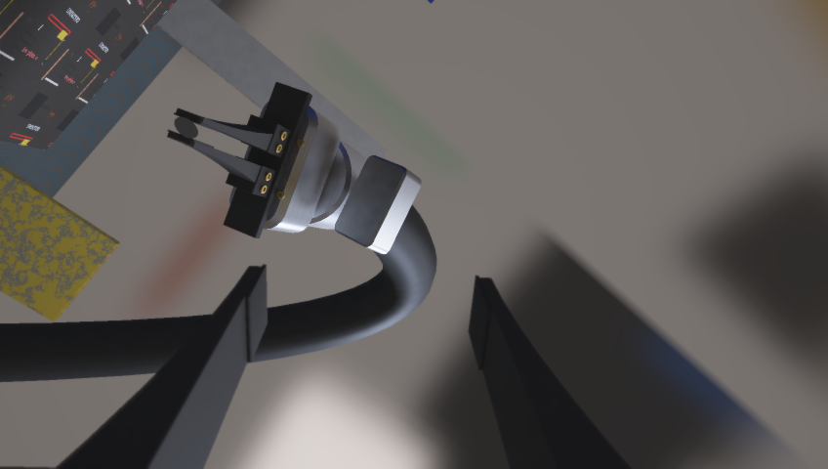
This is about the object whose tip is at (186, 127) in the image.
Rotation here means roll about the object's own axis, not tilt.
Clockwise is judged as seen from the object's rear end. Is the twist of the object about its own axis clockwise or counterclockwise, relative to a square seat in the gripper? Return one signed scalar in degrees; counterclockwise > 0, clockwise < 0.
21
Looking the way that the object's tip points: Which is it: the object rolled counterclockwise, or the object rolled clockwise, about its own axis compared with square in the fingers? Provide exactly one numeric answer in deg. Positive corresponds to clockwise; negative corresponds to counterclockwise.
-21
